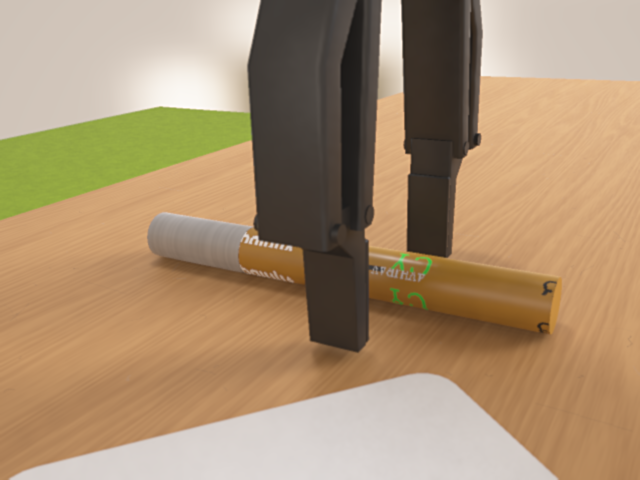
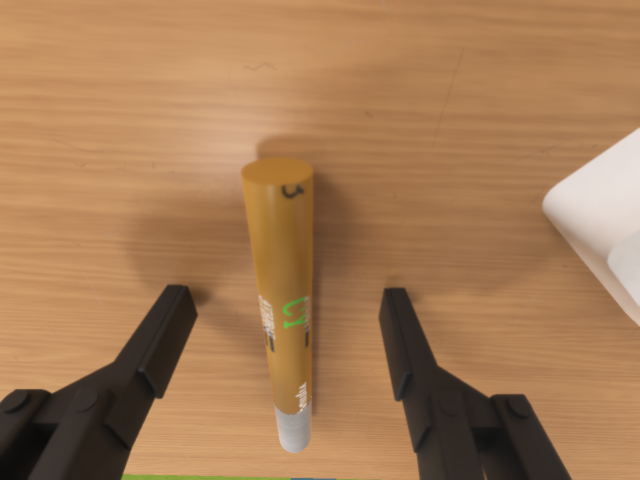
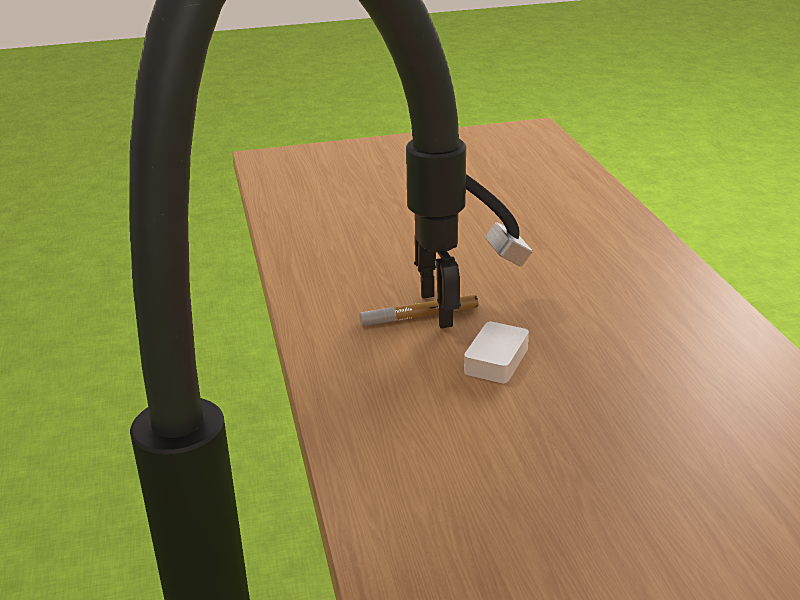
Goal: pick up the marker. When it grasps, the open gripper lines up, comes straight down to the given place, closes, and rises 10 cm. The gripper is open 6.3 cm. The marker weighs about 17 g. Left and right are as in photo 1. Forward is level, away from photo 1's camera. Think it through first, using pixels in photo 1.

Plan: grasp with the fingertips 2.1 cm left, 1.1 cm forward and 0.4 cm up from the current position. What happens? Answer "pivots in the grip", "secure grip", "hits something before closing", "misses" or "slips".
Open fingertips: (269, 306) and (362, 237)
Their height above the table: 0.7 cm
Way in: clear.
The fingers overlap it by 0.9 cm from their tips.
Width at the pads: 1.5 cm
Once gripped, the pads press on it head-on.
Weight: about 17 g
Center of mass: (328, 264), 0.2 cm horizontally from the middle of where it's gripped
The pads can hold that.
Answer: secure grip
